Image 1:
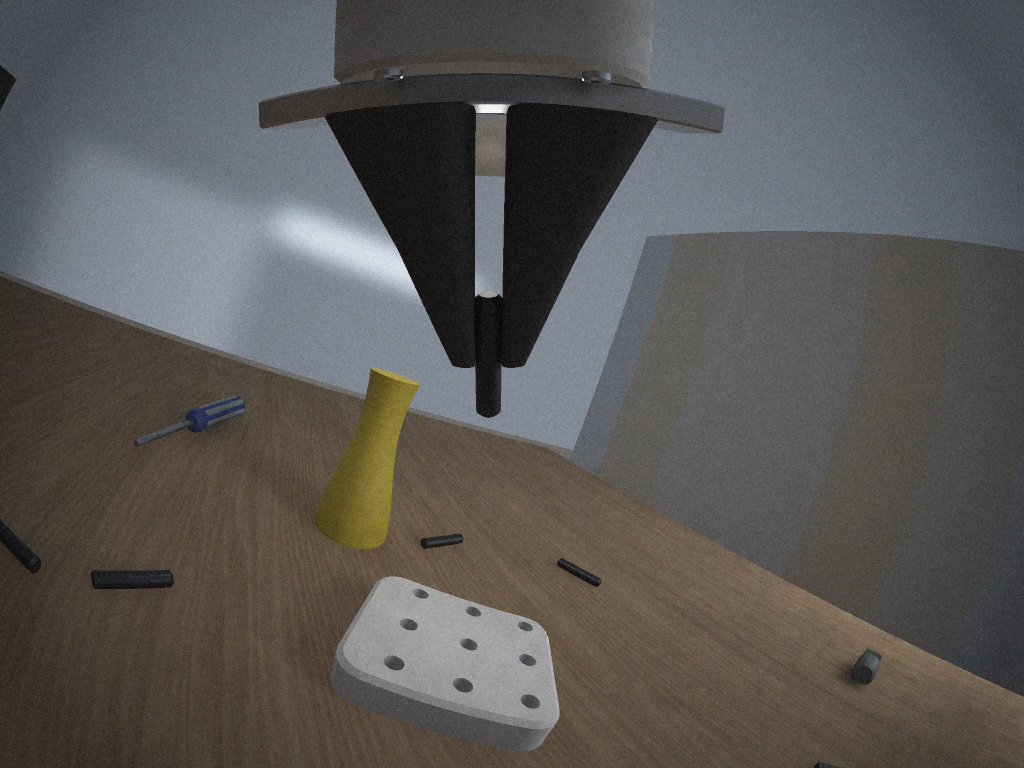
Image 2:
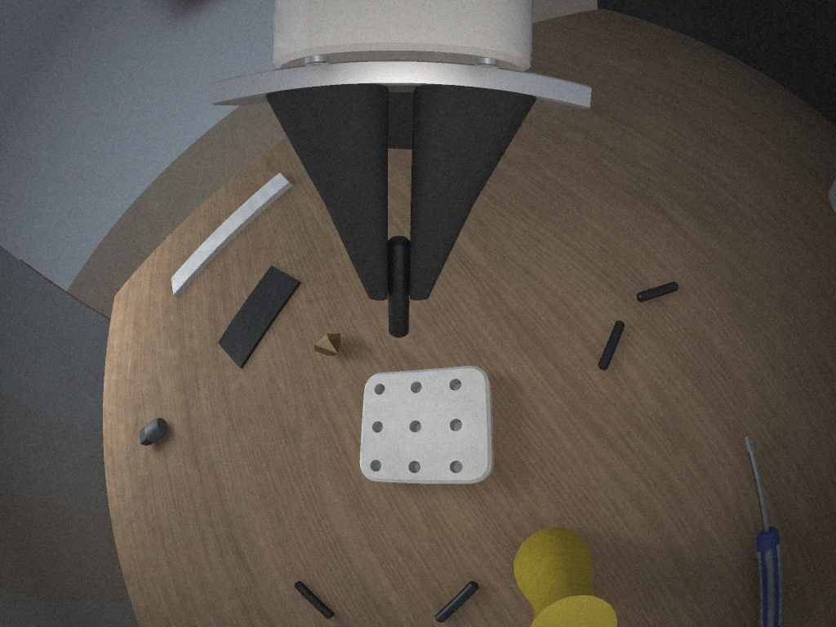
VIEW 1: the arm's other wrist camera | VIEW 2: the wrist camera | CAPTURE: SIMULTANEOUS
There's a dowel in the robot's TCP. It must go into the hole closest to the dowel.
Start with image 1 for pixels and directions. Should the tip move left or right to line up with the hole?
left

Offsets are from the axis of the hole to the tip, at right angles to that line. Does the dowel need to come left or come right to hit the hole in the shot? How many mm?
Left, 1.9 mm
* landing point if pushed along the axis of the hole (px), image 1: (403, 654)
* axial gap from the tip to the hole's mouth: 83.7 mm

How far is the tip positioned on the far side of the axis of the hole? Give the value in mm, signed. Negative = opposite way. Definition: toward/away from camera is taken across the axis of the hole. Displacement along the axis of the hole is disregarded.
+5.4

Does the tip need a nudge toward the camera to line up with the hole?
yes
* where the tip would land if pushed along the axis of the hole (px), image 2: (452, 394)
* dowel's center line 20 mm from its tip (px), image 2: (398, 277)
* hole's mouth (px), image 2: (455, 384)
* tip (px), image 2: (398, 334)

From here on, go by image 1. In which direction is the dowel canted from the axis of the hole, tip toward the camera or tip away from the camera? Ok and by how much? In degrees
31 degrees away

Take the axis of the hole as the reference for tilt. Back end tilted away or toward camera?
toward
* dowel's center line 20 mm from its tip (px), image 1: (488, 343)
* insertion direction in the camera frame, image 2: [0.29, 0.45, 0.85]
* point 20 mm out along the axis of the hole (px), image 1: (409, 617)
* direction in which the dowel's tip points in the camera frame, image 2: [-0.03, 0.85, 0.53]

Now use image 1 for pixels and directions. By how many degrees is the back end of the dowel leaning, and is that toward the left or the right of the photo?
16°, toward the left.

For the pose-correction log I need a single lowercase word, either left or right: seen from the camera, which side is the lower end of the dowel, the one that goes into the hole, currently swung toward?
right
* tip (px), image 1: (488, 412)
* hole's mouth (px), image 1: (394, 662)
